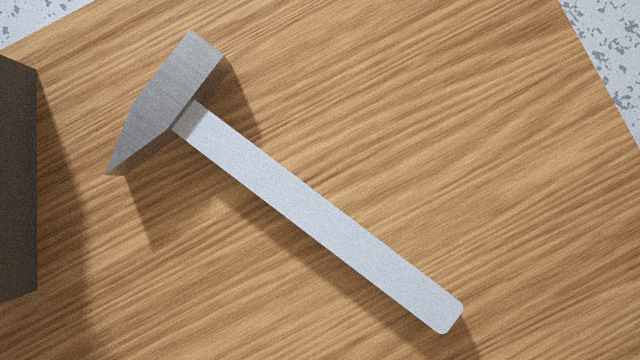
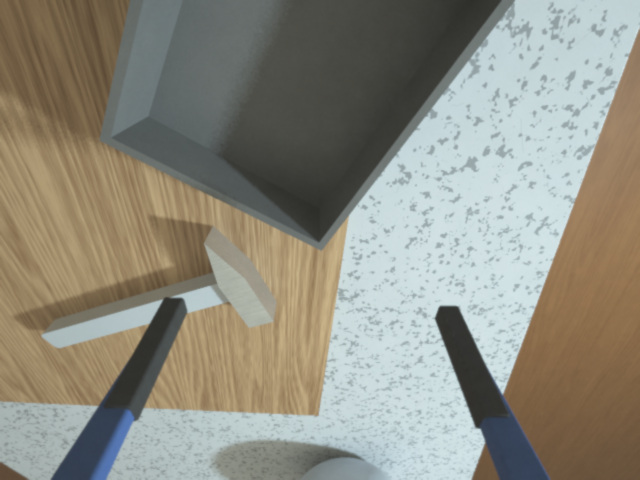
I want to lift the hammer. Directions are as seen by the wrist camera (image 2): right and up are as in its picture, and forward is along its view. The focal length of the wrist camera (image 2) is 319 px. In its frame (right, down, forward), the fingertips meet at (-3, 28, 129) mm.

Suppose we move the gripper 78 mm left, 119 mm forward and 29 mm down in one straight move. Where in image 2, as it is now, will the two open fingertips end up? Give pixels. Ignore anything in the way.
(150, 310) and (280, 314)

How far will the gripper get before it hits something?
About 134 mm

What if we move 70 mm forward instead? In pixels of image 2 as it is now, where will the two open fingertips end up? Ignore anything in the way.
(233, 281) and (395, 286)

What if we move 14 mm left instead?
(151, 305) and (402, 312)

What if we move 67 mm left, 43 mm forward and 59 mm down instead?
(94, 399) and (283, 404)

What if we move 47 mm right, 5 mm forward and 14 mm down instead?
(303, 336) and (541, 342)

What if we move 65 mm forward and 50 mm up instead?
(231, 201) and (397, 206)

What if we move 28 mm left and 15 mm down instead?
(117, 341) and (368, 348)

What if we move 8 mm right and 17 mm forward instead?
(220, 297) and (441, 303)
